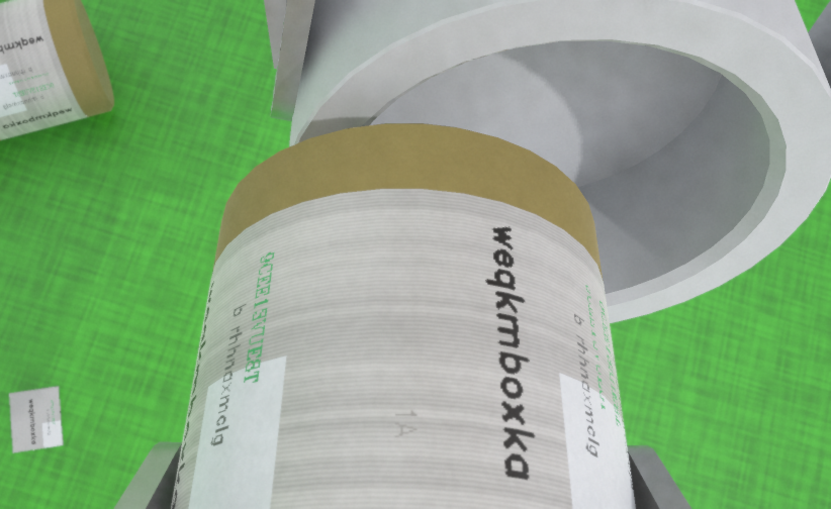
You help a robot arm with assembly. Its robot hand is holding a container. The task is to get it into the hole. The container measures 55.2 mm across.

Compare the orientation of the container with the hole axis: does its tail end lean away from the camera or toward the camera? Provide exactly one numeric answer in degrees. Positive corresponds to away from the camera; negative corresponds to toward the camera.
0
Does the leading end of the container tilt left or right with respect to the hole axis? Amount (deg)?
Right, 1 degree
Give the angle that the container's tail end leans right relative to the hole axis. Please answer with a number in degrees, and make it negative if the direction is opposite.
-1
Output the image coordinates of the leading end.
(406, 238)
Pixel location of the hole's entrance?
(548, 209)
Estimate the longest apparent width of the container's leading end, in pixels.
341 px
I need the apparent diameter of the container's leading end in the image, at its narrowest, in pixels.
196 px
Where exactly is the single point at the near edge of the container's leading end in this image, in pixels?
(384, 123)
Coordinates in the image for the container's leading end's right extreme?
(578, 230)
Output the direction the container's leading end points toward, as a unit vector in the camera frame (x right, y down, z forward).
[0.03, -0.83, 0.55]
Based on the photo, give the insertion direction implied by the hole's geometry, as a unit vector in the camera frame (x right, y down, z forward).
[0.02, -0.83, 0.55]
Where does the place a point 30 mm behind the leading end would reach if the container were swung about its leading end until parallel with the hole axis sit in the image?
(406, 426)
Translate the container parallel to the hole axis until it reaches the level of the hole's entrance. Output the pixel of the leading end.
(406, 214)
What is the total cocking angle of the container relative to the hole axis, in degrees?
1 degree
